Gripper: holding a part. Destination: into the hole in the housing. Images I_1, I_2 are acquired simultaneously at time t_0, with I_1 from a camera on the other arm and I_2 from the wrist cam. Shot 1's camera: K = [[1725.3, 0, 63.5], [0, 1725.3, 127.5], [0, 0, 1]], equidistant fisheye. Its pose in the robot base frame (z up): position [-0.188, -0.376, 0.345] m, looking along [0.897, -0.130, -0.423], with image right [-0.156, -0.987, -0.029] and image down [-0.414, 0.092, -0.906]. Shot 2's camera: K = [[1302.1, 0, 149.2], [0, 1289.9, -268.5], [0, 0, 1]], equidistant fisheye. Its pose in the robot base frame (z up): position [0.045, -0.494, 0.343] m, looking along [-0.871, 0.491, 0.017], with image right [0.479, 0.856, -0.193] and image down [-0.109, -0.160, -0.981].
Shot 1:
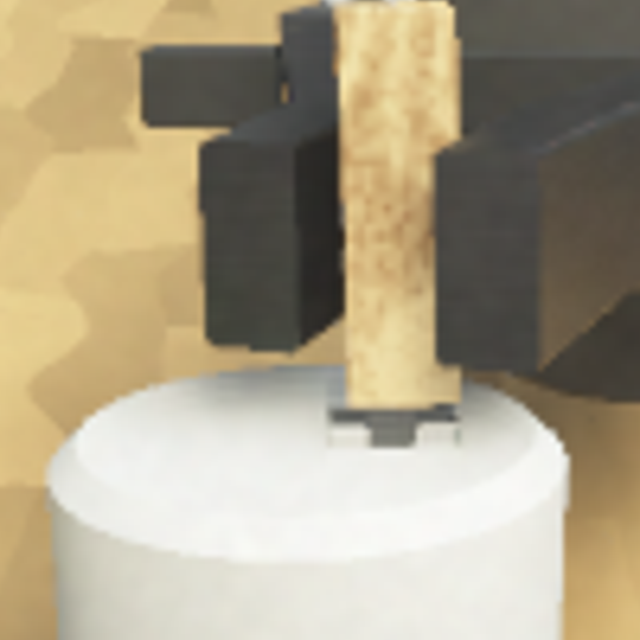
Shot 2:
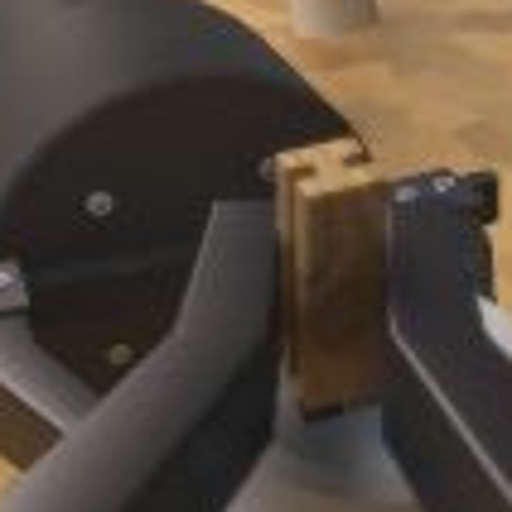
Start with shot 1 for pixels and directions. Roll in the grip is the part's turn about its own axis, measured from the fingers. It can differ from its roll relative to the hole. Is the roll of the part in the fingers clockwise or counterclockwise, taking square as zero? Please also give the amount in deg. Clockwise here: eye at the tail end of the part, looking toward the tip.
23° counterclockwise
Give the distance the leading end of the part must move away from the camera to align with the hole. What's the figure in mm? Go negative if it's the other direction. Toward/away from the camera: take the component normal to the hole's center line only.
-1
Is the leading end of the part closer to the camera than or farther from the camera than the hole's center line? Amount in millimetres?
1 mm farther
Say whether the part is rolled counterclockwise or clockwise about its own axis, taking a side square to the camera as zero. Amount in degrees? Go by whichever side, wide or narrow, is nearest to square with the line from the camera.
Unclear from this view: somewhere between 4° clockwise and 24° counterclockwise. I'd look again from closer, or from another side.
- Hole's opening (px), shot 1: [392, 424]
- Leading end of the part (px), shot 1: [402, 388]
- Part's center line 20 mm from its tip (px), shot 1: [397, 150]
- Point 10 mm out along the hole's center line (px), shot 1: [390, 308]
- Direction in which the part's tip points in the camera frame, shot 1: [0.06, 0.99, 0.15]
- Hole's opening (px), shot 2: [331, 385]
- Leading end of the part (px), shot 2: [328, 377]
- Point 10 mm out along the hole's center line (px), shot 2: [332, 326]
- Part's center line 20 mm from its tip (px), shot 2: [330, 249]
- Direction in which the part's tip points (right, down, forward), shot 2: [0.06, 0.97, 0.24]
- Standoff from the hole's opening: 3 mm
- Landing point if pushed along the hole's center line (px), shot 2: [328, 393]
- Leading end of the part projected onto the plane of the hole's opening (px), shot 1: [402, 420]
